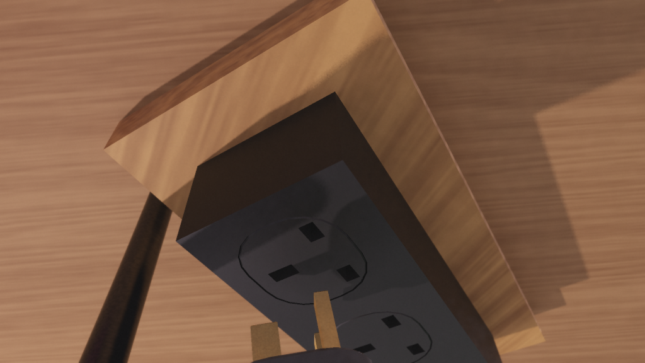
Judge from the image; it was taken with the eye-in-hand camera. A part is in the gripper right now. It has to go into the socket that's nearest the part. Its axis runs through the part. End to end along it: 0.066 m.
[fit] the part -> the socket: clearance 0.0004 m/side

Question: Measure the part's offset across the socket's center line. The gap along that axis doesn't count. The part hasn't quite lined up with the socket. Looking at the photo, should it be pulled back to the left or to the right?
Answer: It should be pulled back to the right.
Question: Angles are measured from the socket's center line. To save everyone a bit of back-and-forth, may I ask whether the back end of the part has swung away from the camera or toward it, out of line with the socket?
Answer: Away
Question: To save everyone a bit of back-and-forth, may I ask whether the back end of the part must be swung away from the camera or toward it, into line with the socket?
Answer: Toward
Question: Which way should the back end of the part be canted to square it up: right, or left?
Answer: It should be canted left.
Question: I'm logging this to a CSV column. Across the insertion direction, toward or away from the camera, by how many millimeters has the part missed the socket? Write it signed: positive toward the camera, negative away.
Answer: -11
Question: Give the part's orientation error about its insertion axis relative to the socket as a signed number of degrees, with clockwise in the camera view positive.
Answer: 31°
